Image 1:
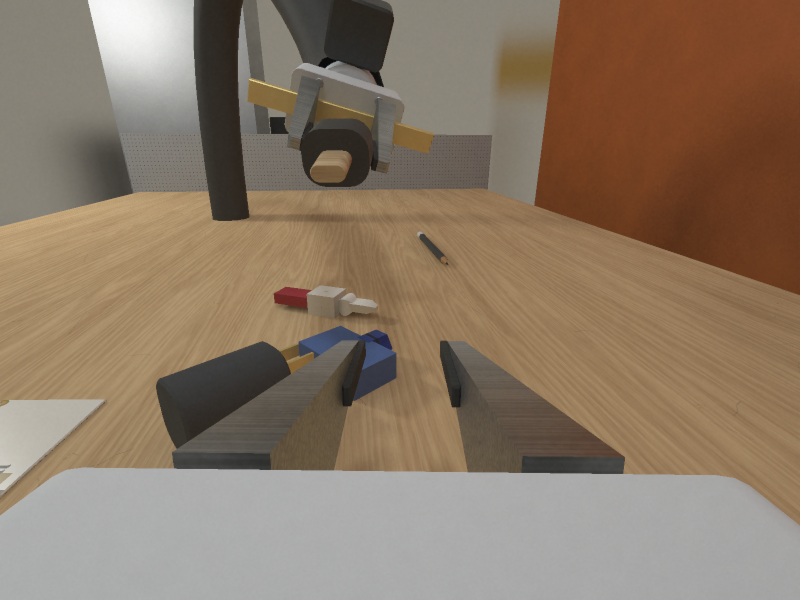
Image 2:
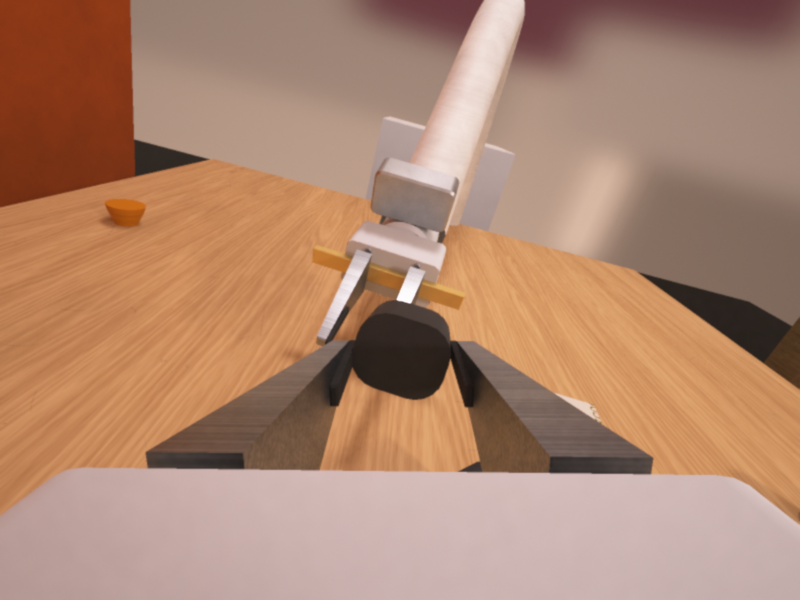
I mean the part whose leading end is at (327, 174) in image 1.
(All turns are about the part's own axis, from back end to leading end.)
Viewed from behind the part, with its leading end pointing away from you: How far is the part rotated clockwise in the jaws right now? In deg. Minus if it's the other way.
+16.6
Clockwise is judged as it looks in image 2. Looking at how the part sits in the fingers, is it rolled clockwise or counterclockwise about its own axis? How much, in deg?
16.6 degrees clockwise
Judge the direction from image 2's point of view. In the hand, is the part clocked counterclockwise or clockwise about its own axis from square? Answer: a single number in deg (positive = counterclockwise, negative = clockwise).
-16.6
